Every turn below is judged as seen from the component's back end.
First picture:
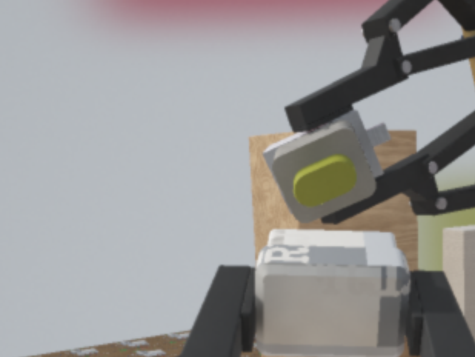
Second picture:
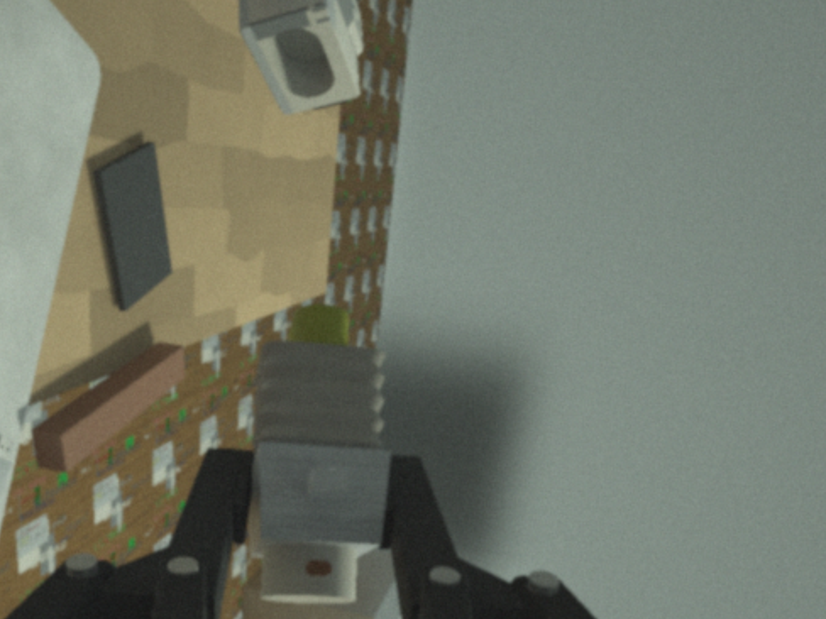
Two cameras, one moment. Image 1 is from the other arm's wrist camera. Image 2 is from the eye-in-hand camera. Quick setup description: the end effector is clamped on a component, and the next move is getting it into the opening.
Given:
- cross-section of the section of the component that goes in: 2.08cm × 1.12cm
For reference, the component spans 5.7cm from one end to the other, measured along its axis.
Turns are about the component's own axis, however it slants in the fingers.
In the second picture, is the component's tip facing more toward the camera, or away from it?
away

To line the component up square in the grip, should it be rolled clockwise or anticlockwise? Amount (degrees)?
anticlockwise, 6°
